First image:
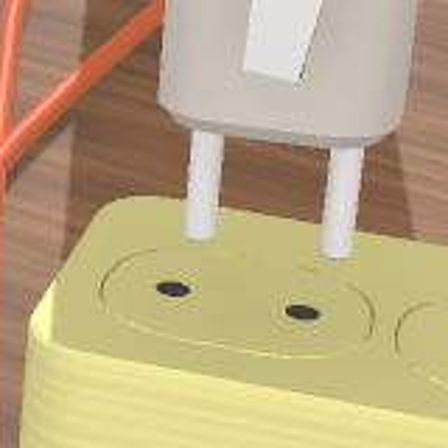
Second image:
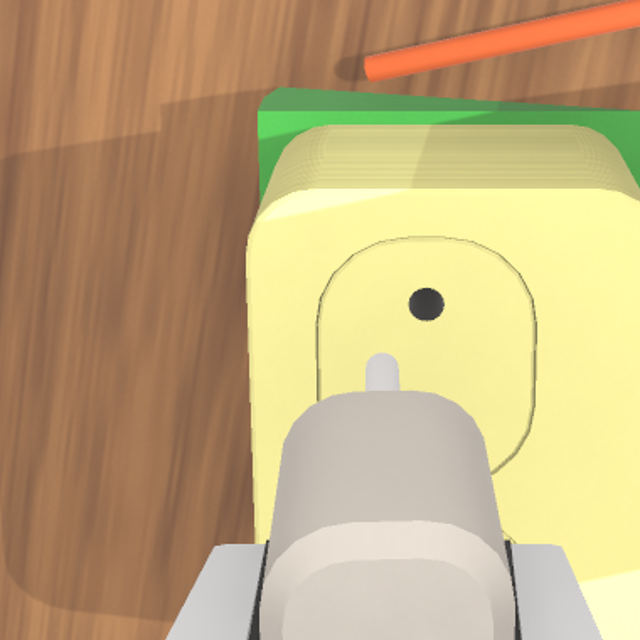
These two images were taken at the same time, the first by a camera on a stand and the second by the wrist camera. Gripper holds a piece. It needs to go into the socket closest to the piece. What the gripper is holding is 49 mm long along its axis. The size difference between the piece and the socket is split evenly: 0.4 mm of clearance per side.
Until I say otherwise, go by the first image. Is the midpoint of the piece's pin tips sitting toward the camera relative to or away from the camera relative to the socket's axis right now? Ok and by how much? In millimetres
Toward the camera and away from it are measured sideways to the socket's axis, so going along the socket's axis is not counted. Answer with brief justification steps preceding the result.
The first image: leading end at [266, 246], socket at [237, 300]
The second image: leading end at [382, 432], socket at [426, 365]
Let g be the gap along the axis, d the offset away from the first image's camera, and s the offset to the right in the first image
s ≈ 3.0 mm
In the first image it looks 7.9 mm out along the axis: 0.91 g + 0.42 d = 7.9
In the second image it looks -6.0 mm across the axis (right is positive): 1.0 d + 0.1 s = -6.0
Solving: g = 11.6 mm, d = -6.3 mm
Final answer: 6.3 mm toward
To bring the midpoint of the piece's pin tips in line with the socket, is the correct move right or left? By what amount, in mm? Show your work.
Leading end at [266, 246], socket at [237, 300]
Gap along the axis ≈ 11.7 mm
Pushed straight in, it lands at [255, 322]
Its miss has a component of 21.1 px right
Scale that way ≈ 7.03 px/mm
Offset = 21.1 / 7.03 = 3.0 mm
Final answer: 3.0 mm left
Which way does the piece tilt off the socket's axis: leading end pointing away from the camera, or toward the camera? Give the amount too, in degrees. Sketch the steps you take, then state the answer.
If it were straight, the piece would be seen about 67° from end-on
It's seen about 69° from end-on
Its back end leans 69 - 67 = 2° away from the camera, so its leading end points toward the camera
Final answer: 2° toward
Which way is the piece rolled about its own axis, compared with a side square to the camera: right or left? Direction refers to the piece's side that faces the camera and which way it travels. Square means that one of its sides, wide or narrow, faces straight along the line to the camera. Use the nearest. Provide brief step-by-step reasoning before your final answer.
Across its leading end, its midline runs from [184, 235] to [350, 258]
Square to the camera, that would run from [183, 238] to [350, 254]
So it's rolled about 7° left
Final answer: left
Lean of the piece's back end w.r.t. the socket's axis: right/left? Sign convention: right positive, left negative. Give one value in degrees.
-2
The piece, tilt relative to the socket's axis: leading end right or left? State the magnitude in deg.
2° right
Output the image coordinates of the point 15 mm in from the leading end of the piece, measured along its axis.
[277, 142]
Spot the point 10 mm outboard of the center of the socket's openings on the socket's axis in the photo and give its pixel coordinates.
[246, 237]
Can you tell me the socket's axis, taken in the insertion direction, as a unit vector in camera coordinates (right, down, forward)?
[-0.09, 0.87, 0.49]
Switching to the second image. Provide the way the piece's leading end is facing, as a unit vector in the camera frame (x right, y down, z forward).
[-0.04, -0.17, 0.98]
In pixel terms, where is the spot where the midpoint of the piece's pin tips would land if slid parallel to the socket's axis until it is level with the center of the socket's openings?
[385, 389]
